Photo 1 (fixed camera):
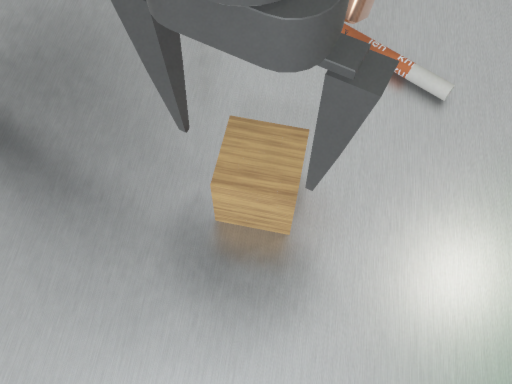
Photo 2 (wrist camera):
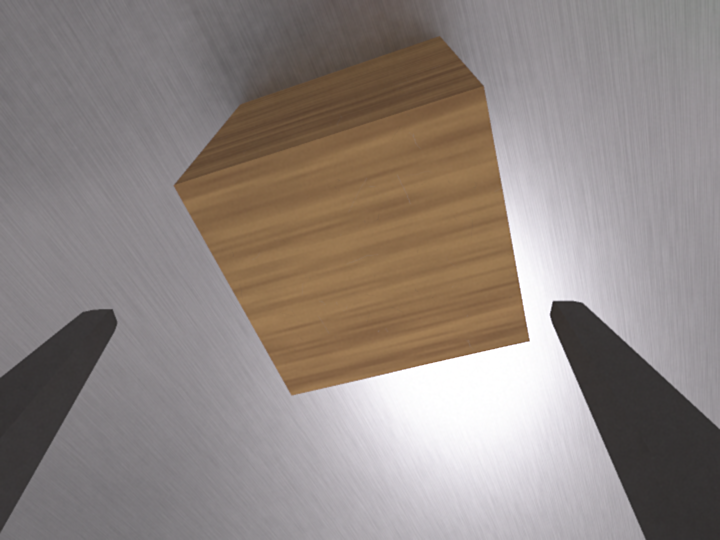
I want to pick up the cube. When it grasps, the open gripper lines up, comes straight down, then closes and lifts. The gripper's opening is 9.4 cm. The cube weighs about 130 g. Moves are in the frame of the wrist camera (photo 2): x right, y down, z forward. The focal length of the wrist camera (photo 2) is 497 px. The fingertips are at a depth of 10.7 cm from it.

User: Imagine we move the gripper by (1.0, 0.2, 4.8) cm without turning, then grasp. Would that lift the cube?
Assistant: No

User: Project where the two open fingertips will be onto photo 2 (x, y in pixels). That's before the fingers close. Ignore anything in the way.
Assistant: (221, 306) and (523, 301)

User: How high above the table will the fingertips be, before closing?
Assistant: 2.3 cm

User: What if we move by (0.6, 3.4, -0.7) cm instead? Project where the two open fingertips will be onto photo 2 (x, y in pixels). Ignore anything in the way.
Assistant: (129, 487) and (597, 482)

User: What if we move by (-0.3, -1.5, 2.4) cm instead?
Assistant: (146, 252) and (502, 244)

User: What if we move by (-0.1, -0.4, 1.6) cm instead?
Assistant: (143, 292) and (523, 285)

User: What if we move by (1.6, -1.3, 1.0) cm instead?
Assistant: (203, 255) and (604, 246)
